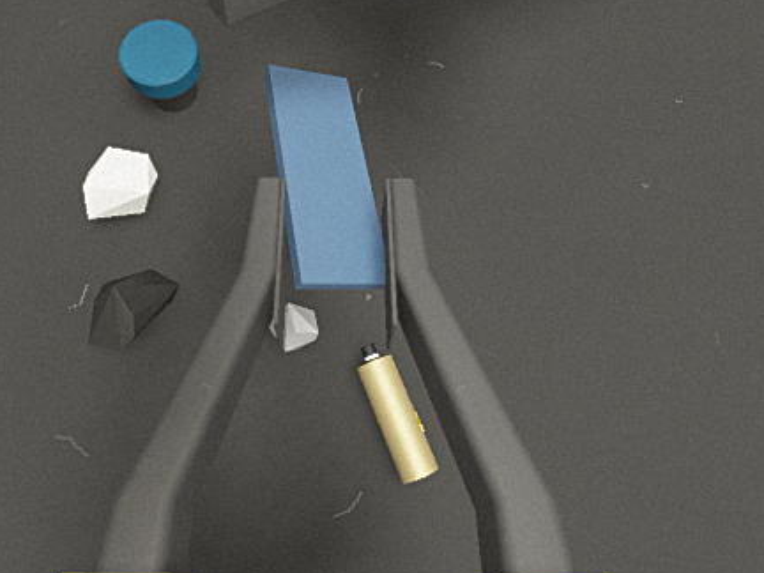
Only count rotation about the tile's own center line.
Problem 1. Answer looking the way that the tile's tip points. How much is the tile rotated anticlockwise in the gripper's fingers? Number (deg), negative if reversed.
-25
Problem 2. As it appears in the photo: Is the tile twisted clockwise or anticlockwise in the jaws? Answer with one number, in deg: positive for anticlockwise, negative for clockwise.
-25
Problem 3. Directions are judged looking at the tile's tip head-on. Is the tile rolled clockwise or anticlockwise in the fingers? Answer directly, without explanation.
anticlockwise
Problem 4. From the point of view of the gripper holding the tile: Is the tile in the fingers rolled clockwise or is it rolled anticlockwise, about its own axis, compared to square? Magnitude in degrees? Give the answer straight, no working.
clockwise, 25°
